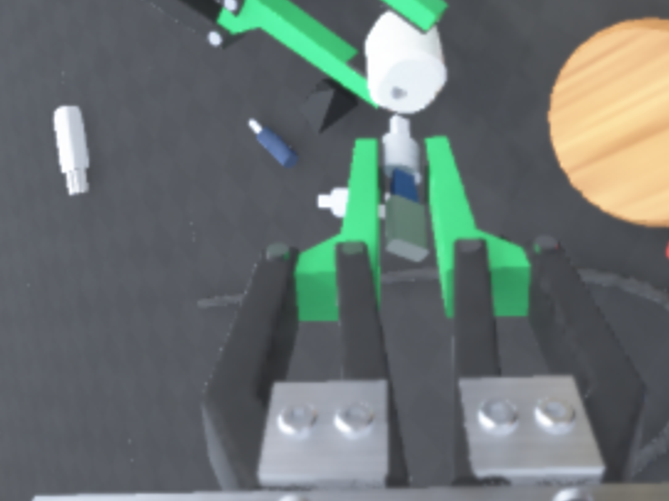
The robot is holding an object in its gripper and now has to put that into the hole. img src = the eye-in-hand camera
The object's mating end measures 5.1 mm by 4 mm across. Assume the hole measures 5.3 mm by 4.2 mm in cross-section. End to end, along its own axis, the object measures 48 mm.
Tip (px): [399, 120]
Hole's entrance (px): [399, 92]
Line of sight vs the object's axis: 40 degrees
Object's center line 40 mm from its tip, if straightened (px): [412, 225]
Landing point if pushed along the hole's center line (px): [398, 111]
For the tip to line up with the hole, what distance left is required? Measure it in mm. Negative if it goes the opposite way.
-1
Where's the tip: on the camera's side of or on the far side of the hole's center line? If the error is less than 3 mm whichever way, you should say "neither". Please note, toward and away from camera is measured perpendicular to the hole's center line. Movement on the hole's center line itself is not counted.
Far side
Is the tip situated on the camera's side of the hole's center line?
No
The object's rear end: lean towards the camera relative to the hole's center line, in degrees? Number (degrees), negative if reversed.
1
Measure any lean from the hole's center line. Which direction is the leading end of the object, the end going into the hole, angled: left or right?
right
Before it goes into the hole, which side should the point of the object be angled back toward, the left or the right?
It should be angled back toward the left.
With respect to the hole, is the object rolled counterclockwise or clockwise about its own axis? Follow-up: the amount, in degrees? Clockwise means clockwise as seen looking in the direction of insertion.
Hard to tell from this view: probably between 20 degrees clockwise and 22 degrees counterclockwise. A closer look or another angle would help.
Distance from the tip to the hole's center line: 7 mm
